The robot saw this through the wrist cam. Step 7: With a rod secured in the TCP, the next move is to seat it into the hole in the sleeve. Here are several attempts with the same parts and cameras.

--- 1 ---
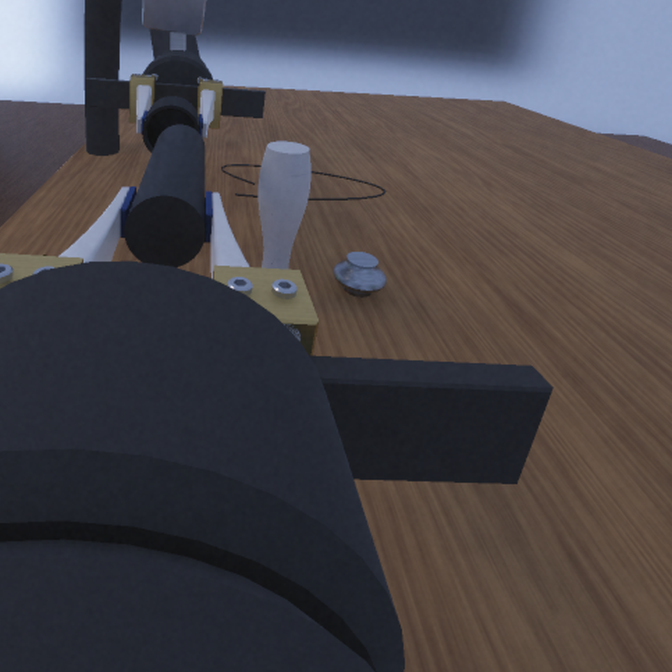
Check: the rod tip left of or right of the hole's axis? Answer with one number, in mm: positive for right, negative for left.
5.5

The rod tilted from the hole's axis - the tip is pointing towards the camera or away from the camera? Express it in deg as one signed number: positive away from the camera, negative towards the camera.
1

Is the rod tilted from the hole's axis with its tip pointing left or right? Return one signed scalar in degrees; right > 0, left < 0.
2

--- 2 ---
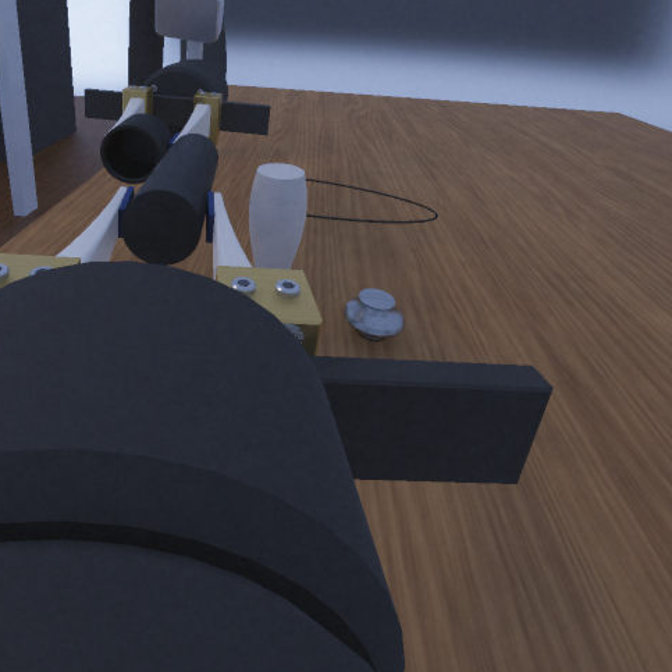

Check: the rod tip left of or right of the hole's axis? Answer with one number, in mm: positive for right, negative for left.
32.8

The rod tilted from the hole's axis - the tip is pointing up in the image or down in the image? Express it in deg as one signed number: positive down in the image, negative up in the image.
5

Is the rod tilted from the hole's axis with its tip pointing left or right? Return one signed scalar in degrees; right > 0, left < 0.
-4

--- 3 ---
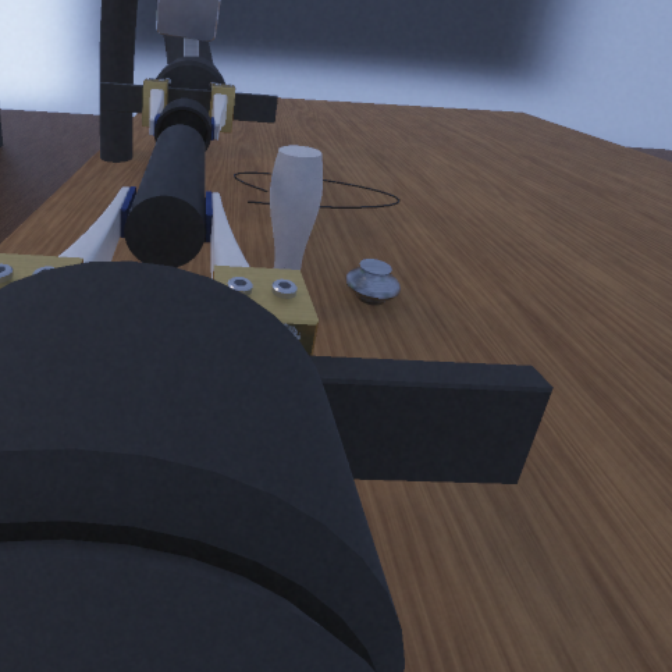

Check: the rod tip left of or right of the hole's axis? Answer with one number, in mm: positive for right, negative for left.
0.0

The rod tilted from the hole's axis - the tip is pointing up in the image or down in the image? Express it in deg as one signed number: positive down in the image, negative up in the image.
0

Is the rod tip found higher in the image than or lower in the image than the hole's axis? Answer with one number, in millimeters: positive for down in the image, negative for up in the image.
0.0

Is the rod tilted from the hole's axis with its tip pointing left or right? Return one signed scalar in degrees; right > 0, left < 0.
0

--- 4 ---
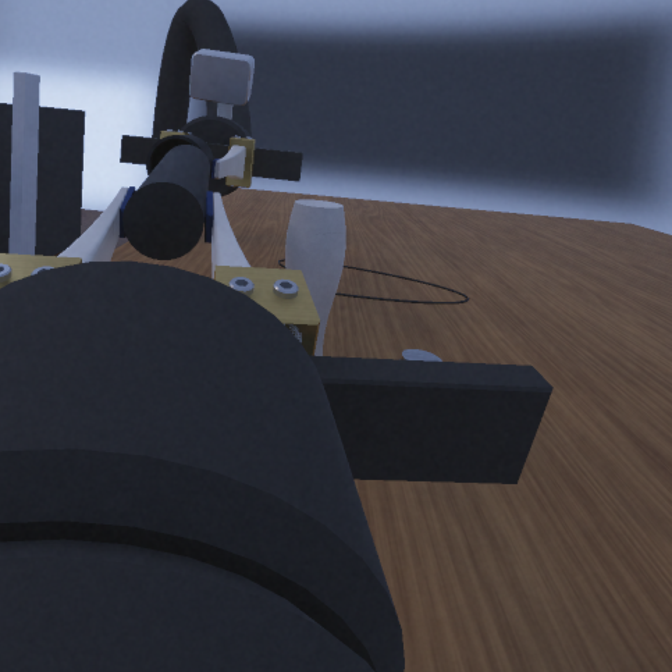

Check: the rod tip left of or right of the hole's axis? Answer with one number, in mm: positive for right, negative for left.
6.4

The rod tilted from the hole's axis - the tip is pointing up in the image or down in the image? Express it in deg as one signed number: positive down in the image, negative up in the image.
-5

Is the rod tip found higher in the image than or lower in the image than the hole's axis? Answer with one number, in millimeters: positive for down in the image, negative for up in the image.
1.0

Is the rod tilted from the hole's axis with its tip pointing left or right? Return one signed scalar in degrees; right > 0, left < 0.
-8

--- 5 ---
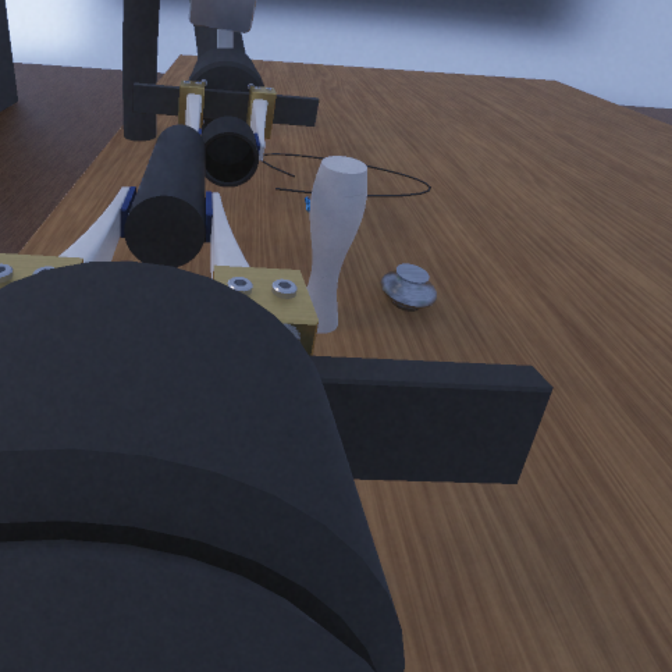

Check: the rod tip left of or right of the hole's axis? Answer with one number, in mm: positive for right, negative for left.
-24.7

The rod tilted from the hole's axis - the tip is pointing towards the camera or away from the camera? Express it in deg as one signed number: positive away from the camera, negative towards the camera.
6

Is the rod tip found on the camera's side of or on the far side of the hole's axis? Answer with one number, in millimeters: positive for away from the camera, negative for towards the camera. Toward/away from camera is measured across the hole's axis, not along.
-9.0

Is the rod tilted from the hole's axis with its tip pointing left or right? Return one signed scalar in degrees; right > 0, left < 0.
-1
